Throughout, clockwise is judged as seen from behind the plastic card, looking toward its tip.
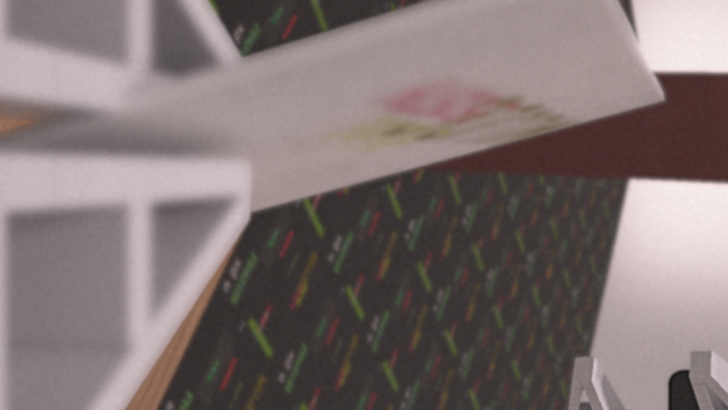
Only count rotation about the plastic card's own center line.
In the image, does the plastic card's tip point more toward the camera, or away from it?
away

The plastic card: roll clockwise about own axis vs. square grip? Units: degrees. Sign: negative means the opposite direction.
-15
